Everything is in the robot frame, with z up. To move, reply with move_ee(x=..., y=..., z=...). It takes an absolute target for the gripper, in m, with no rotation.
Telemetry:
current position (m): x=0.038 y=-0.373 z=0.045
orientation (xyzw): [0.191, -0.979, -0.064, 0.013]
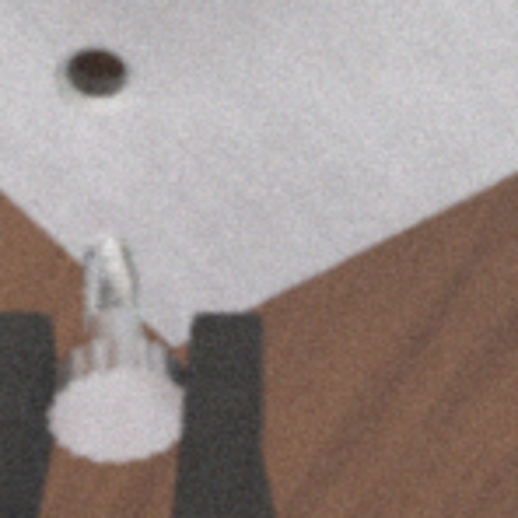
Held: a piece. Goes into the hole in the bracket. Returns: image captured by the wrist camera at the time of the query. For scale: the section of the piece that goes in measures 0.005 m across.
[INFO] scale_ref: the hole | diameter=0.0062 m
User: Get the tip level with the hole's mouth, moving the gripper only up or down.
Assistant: move_ee(x=0.038, y=-0.373, z=0.024)
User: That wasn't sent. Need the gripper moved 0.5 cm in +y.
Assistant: move_ee(x=0.038, y=-0.368, z=0.045)
